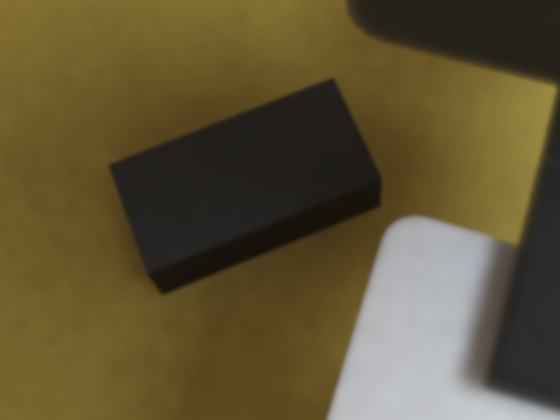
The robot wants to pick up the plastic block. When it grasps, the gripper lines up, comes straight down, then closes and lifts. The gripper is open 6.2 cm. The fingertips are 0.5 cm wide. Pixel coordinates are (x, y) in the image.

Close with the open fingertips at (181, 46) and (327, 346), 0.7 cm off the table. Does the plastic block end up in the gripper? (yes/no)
yes
